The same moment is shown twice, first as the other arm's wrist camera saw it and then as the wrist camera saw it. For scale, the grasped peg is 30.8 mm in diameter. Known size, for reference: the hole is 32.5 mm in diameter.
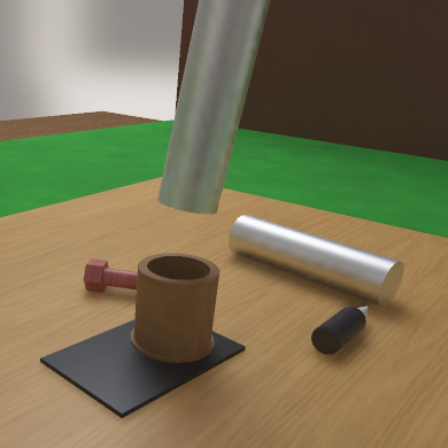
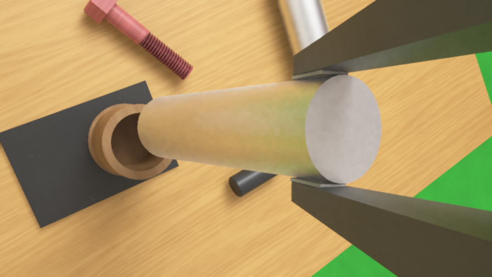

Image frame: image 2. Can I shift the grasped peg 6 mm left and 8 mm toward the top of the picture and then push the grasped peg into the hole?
No. That move goes the wrong way. Tilt the grasped peg's back end 9 degrees left, pivoting on its leading end. Move the grasped peg 6 mm left and 8 mm toward the bottom of the picture. Then push it straight in.

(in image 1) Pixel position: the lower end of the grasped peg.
(187, 205)

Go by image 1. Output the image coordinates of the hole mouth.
(178, 267)

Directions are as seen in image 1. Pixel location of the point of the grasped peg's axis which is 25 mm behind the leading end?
(198, 155)

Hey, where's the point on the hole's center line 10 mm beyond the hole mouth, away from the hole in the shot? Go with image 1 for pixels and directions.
(180, 249)

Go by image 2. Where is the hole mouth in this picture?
(140, 142)

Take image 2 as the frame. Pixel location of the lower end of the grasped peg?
(166, 127)

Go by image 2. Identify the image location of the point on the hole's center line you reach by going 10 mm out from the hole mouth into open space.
(145, 142)

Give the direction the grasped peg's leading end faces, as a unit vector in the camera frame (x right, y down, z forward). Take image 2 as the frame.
[-0.56, -0.03, 0.83]

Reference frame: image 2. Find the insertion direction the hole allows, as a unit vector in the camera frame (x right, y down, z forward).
[-0.43, -0.03, 0.90]

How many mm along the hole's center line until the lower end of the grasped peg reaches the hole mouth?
30 mm

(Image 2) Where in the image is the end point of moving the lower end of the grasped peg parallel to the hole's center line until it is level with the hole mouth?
(151, 126)

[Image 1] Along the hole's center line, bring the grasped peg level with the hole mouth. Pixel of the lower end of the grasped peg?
(181, 260)

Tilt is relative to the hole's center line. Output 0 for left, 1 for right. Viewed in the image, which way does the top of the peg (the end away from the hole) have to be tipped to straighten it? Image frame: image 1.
0

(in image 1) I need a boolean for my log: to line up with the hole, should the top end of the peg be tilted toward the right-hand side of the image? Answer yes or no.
no
